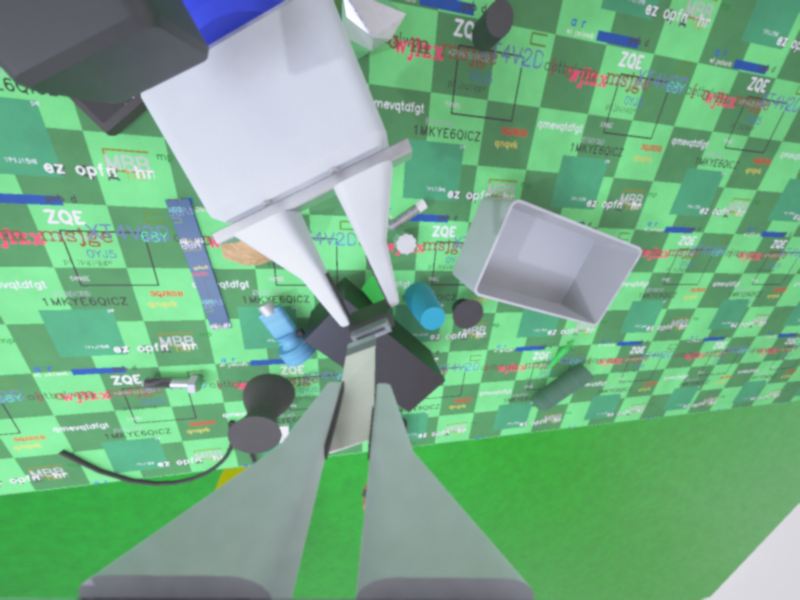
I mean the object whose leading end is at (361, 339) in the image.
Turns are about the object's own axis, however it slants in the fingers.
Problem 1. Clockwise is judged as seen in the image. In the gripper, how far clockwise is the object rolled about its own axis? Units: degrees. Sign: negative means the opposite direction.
-24.6
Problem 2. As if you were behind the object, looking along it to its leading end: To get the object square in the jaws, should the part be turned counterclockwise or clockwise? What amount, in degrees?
clockwise, 24.6°
